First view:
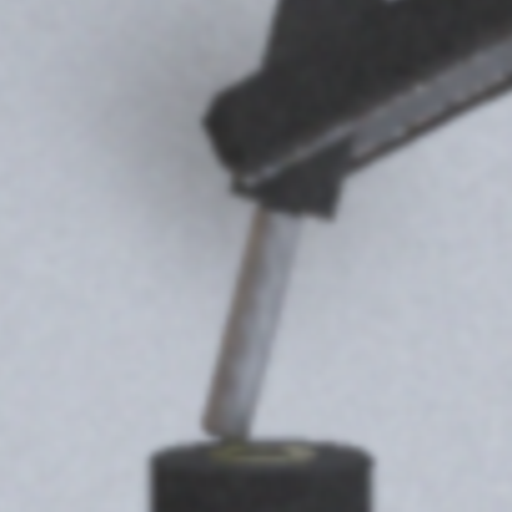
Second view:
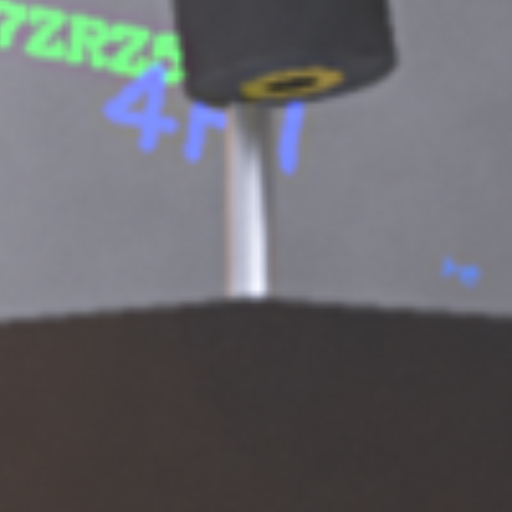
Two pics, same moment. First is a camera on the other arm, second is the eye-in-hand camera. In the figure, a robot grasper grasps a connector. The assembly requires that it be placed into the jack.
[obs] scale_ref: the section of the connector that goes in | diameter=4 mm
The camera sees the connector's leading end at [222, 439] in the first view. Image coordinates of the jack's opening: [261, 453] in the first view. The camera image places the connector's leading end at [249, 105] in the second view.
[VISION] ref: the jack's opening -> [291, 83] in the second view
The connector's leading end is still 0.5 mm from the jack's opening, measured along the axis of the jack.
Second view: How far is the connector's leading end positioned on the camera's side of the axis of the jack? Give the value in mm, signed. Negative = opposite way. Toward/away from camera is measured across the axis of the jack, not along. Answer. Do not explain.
-3.5

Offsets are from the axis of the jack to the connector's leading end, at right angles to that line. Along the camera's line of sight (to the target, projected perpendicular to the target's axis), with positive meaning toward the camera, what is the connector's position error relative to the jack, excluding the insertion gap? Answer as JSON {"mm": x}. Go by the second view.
{"mm": -3.5}

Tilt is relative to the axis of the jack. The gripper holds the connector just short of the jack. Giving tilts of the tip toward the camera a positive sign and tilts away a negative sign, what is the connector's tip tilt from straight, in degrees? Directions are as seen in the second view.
-14°

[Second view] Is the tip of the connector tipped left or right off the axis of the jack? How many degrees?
Right, 7 degrees
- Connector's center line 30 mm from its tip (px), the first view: [321, 48]
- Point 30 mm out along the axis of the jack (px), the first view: [259, 35]
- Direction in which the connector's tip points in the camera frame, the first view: [-0.25, 0.96, 0.14]
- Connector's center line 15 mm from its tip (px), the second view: [251, 278]
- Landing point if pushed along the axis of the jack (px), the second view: [249, 99]
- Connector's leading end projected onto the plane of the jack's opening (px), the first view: [222, 446]
